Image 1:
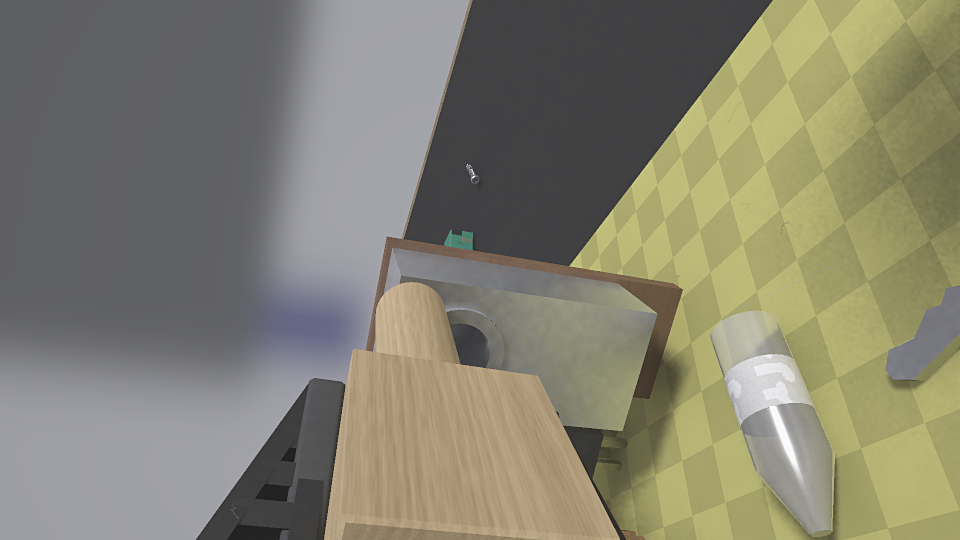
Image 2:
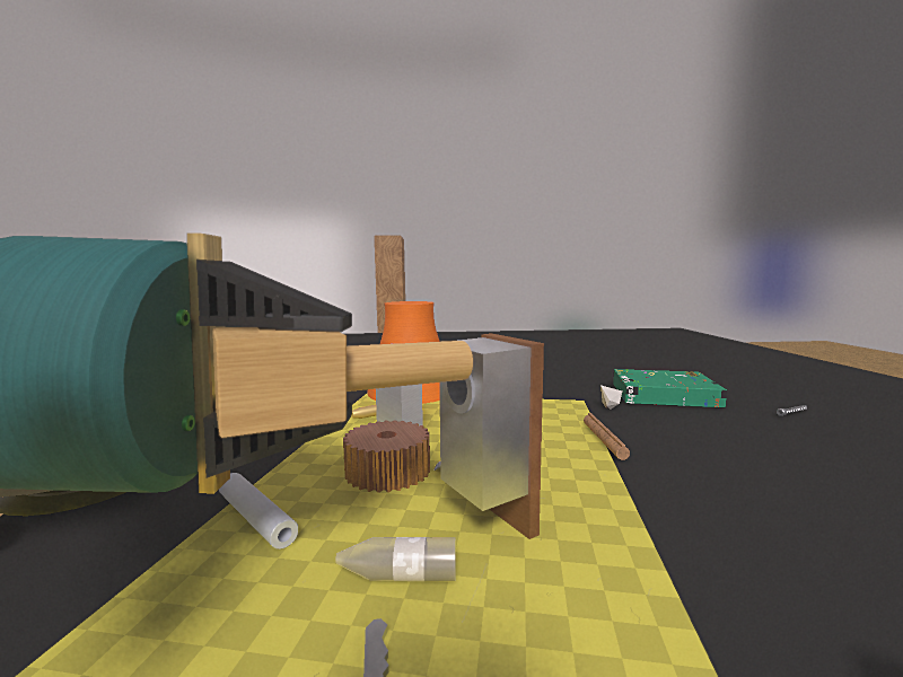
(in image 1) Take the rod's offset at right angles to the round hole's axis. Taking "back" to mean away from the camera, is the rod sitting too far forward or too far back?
too far forward
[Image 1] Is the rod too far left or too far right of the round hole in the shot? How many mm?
Left, 7.0 mm
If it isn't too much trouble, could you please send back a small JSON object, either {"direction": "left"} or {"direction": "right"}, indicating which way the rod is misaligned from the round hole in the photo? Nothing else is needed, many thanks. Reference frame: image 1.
{"direction": "left"}
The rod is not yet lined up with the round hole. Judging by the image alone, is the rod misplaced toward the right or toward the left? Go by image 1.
Toward the left
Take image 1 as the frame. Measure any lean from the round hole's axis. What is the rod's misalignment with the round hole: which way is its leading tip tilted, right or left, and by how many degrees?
Right, 3 degrees
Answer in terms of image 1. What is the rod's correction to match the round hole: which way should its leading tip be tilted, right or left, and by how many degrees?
Left, 3 degrees
